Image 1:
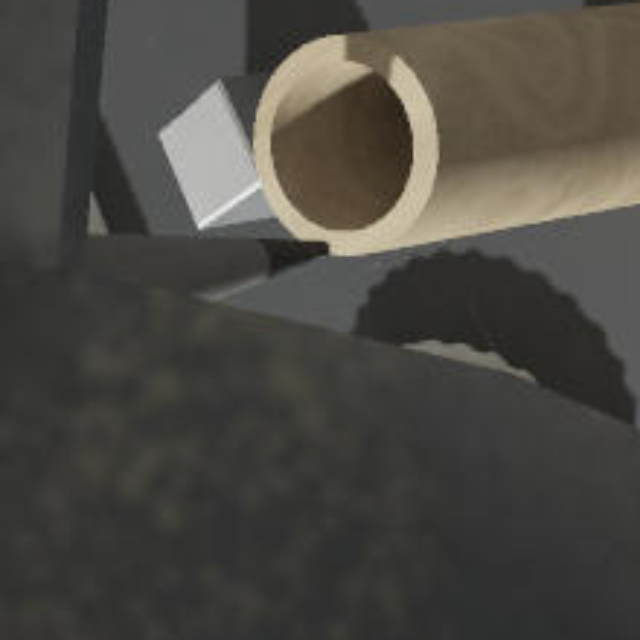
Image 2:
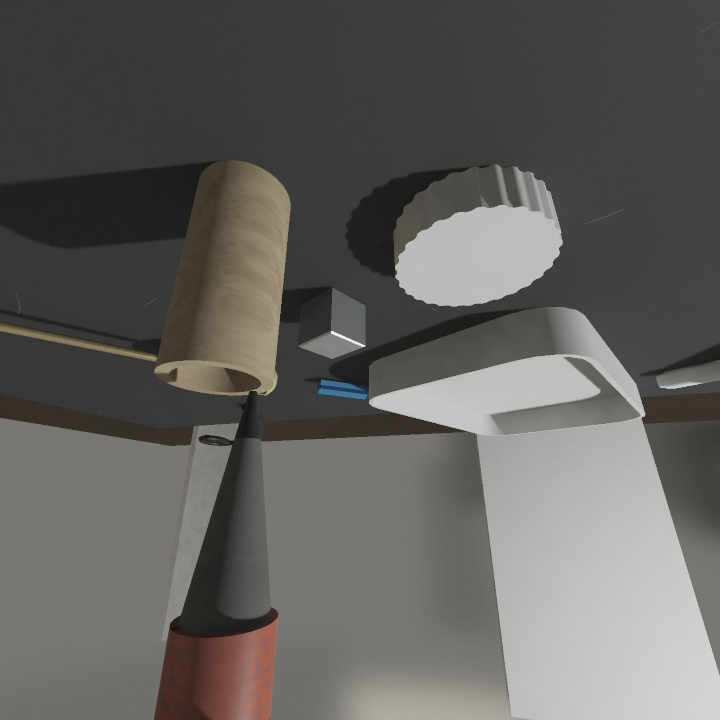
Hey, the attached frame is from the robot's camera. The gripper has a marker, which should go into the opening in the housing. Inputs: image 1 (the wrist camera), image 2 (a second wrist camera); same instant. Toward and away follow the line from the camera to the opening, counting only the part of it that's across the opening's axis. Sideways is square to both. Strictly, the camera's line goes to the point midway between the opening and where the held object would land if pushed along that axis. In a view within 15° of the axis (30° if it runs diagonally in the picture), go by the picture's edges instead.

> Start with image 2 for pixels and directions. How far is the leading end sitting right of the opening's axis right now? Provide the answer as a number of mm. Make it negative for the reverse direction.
+7
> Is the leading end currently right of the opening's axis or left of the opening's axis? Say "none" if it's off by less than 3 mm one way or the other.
right
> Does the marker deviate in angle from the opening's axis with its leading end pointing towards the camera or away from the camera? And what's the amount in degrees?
0°
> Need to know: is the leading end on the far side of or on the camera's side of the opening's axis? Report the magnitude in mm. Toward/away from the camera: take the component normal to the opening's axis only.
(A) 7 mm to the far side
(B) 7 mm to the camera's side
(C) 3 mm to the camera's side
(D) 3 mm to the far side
B
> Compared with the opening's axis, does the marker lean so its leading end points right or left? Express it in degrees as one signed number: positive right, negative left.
0
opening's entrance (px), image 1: [336, 147]
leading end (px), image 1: [324, 248]
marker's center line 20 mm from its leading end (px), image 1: [160, 276]
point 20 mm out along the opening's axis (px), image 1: [176, 170]
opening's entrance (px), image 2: [217, 380]
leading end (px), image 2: [253, 391]
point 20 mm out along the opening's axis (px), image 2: [200, 481]
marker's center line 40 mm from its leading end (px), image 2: [223, 644]
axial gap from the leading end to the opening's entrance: 4 mm
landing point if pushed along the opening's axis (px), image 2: [255, 373]
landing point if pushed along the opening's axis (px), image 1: [352, 243]
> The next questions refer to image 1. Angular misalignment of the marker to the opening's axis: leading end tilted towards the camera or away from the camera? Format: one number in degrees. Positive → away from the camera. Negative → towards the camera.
0
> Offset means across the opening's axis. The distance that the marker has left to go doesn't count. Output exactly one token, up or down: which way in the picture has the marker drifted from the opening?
down
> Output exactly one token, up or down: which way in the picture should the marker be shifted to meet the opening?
up
